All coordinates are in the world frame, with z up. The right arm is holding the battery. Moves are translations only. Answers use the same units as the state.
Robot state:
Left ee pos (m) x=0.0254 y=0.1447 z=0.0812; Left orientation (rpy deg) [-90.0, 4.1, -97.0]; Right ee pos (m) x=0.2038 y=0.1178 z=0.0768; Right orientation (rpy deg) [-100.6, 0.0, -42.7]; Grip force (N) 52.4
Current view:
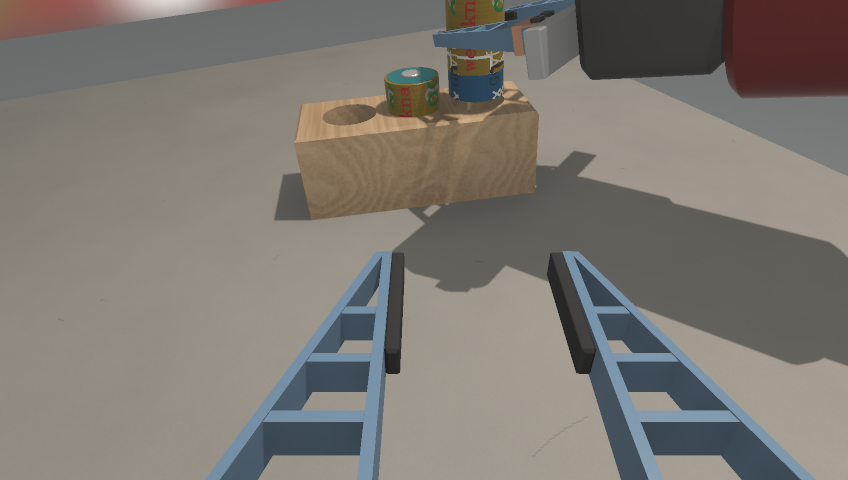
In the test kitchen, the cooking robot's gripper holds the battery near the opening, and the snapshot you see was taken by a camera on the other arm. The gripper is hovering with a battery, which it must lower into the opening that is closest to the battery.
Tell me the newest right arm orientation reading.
[-100.6, 0.0, -42.7]

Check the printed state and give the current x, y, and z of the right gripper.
x=0.2038 y=0.1178 z=0.0768

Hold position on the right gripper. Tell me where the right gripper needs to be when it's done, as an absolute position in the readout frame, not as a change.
x=0.2038 y=0.1178 z=0.0768
